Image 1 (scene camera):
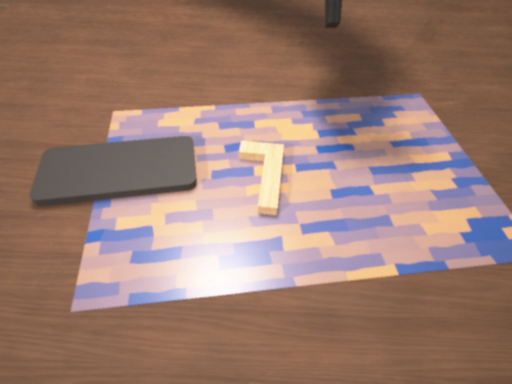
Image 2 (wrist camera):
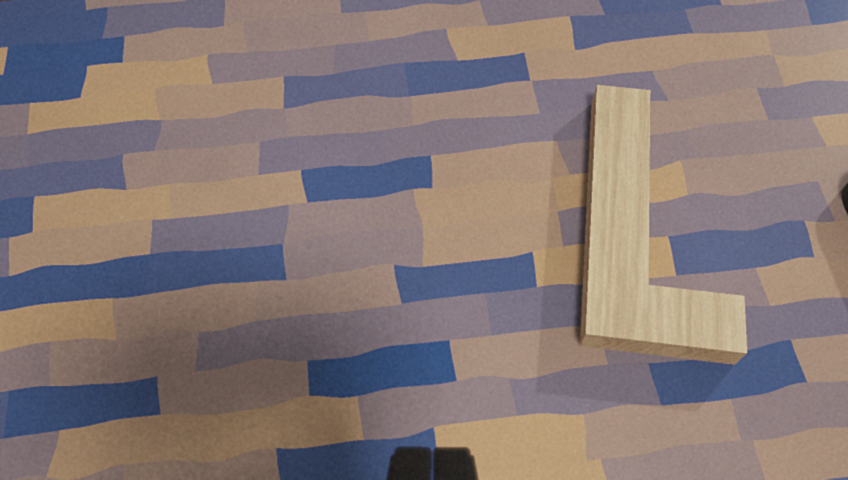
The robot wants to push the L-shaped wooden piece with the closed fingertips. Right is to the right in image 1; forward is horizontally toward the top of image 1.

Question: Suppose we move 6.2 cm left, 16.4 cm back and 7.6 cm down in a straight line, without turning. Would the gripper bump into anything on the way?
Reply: No.
